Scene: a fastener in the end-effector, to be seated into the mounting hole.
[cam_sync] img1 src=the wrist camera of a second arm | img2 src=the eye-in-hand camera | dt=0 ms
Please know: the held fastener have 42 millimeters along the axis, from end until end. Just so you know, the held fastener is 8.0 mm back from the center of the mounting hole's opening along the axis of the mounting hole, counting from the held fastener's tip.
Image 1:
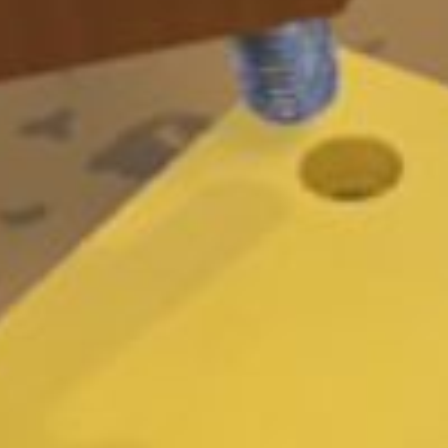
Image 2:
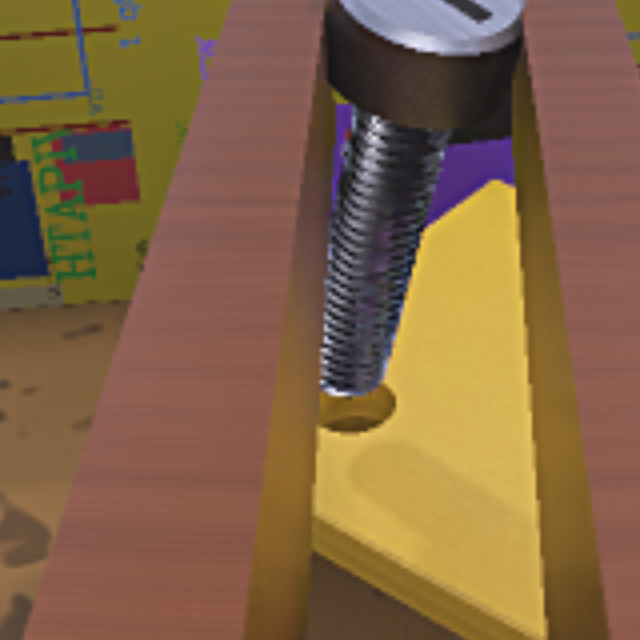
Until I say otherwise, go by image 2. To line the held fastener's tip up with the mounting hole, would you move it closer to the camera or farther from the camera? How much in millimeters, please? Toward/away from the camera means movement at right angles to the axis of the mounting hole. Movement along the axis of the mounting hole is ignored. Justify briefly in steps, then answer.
Image 2: tip at (342, 368), mounting hole at (351, 404)
Image 1: tip at (291, 87), mounting hole at (351, 168)
Let g be the gap along the axis, d the offset away from image 2's camera, and s the offset to the right in image 2
s ≈ -0.6 mm
In image 2 it looks 3.4 mm out along the axis: 0.75 g + 0.66 d = 3.4
In image 1 it looks -4.1 mm across the axis (right is positive): 0.99 d + 0.14 s = -4.1
Solving: g = 8.1 mm, d = -4.1 mm
Answer: 4.1 mm farther
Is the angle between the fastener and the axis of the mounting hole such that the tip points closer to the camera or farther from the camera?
Farther
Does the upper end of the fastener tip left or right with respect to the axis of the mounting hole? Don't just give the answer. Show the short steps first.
Tip at (342, 368)
30 mm back along its center line: (404, 112)
If it were straight, that would be at (319, 85)
The difference has a component of 82.1 px right
At about 12.47 px/mm, that's 82.1 / 12.47 = 6.6 mm
Its upper end leans asin(6.6 / 30) = 13° that way, so its tip points left
Answer: Right
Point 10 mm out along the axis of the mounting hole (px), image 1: (342, 62)
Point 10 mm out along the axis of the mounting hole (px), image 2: (344, 323)
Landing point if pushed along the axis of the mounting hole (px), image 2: (347, 432)
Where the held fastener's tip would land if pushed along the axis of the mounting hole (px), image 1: (299, 171)
